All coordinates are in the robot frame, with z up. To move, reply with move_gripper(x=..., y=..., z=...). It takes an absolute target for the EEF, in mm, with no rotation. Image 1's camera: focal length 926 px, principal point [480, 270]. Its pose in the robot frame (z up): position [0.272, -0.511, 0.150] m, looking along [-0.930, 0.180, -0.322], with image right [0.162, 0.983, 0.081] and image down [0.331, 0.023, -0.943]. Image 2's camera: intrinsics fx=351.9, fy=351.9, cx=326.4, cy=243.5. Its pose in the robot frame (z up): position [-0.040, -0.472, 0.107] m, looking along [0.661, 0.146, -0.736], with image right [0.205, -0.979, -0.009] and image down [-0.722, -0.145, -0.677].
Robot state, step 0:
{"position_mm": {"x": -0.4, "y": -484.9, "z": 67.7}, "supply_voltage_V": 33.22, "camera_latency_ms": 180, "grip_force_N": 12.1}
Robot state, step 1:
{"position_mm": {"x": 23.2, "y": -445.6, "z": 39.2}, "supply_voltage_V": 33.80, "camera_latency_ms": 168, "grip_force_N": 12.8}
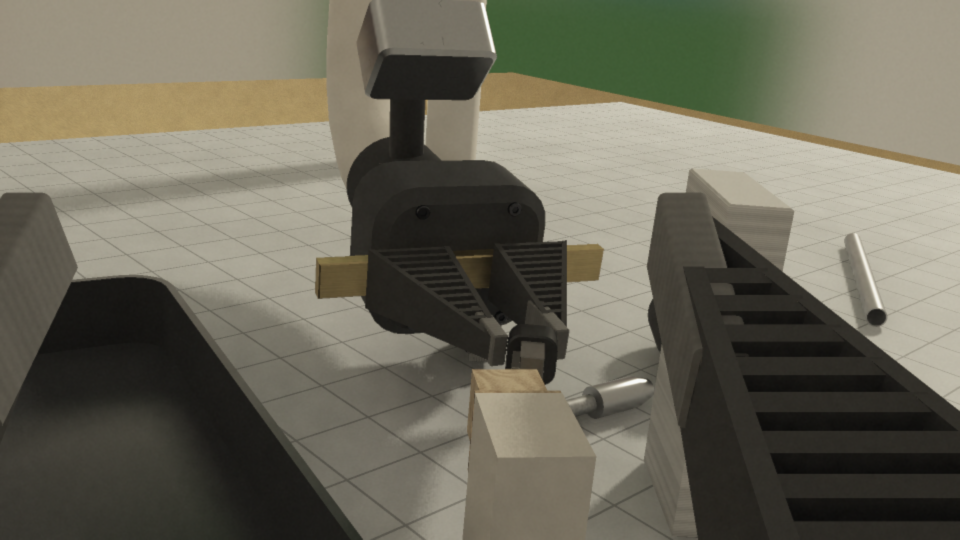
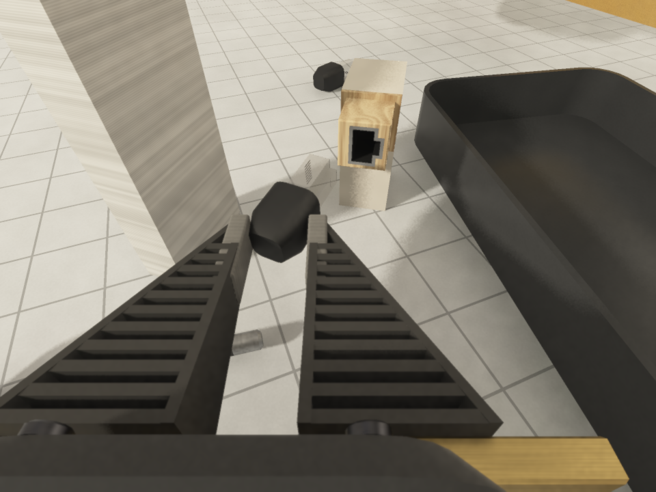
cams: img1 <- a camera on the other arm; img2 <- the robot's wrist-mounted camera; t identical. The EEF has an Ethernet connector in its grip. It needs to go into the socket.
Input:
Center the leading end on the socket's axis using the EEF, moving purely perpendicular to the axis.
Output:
move_gripper(x=23.2, y=-456.5, z=40.0)
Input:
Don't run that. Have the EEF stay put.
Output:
move_gripper(x=23.2, y=-445.6, z=39.2)
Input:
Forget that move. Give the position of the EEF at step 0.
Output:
{"x": -0.4, "y": -484.9, "z": 67.7}
